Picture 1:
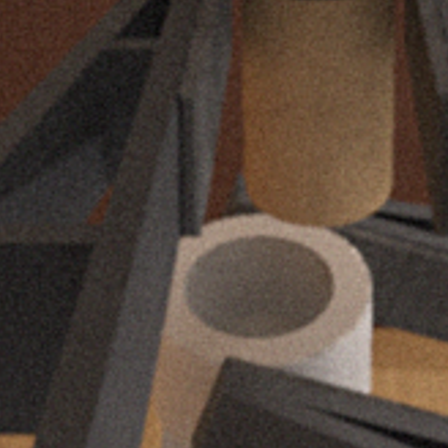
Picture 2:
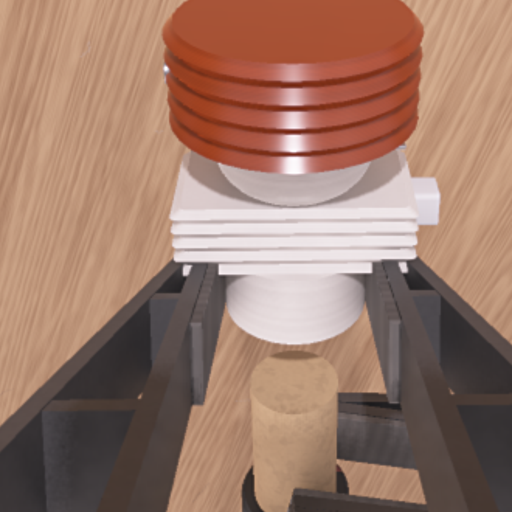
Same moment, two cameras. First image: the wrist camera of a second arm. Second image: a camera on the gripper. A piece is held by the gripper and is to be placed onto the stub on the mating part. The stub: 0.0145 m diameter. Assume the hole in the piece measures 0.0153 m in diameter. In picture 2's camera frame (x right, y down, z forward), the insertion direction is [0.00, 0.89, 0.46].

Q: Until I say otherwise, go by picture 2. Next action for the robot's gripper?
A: Move the piece 6.0 mm towards the camera. Then slide it straight on.
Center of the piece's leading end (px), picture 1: (259, 284)
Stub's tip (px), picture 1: (318, 180)
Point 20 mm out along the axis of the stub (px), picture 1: (318, 342)
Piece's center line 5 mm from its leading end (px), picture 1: (259, 324)
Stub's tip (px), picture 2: (294, 380)
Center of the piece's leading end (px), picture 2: (295, 297)
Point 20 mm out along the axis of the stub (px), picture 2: (293, 283)
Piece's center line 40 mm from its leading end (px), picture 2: (293, 75)
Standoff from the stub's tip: 12.4 mm
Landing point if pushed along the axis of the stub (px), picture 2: (296, 355)
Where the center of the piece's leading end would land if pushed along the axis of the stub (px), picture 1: (257, 182)
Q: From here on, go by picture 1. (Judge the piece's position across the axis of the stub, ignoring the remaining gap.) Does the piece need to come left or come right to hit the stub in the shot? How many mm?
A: Right, 6.0 mm
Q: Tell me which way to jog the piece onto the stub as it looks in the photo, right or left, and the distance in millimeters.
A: Right, 6.0 millimeters
